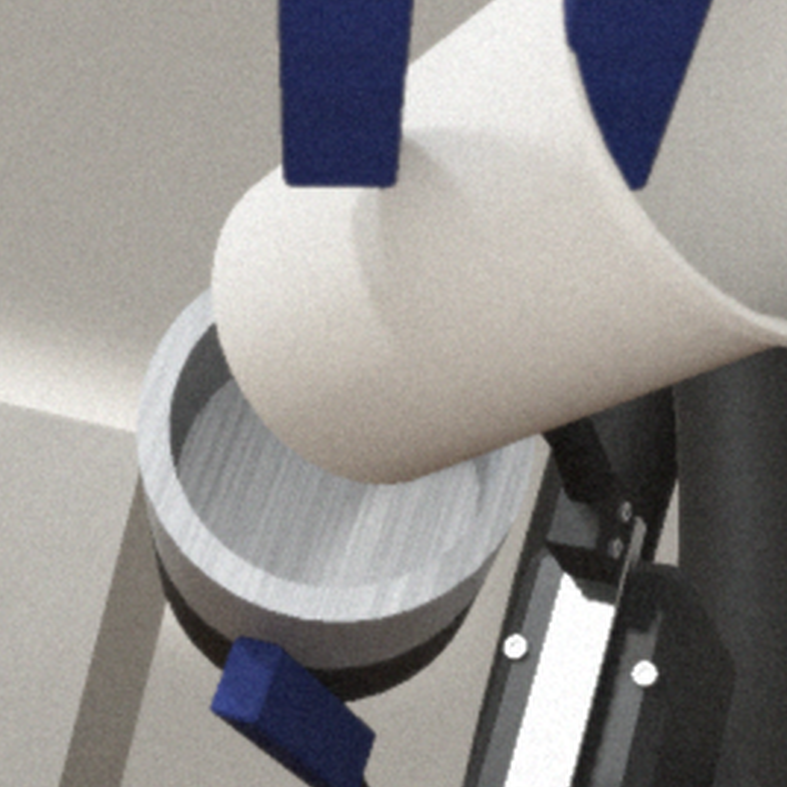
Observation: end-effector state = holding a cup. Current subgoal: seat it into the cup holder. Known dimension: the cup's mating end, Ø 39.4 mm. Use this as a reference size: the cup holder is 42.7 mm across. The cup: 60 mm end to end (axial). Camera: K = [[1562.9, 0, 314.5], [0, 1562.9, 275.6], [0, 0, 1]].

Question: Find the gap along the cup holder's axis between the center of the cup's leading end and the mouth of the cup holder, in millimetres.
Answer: 21.5 mm
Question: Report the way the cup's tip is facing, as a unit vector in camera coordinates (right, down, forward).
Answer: [-0.56, 0.34, 0.76]
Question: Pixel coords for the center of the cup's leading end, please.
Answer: (358, 319)
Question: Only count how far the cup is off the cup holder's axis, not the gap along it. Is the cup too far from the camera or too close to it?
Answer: Too far from the camera, by 4.8 mm.
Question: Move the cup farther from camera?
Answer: No
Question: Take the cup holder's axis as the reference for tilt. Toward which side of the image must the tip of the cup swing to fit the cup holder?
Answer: Right
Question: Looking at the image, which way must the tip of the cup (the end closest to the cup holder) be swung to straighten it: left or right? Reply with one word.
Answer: right
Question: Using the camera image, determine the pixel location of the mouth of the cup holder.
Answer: (336, 424)
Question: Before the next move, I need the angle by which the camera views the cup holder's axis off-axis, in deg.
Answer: 21.6 deg
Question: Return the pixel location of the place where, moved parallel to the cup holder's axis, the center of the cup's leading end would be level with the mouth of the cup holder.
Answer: (347, 390)
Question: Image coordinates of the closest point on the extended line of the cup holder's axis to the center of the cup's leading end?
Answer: (345, 355)
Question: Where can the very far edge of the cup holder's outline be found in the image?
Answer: (357, 276)
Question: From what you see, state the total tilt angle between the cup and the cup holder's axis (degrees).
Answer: 31.6 deg
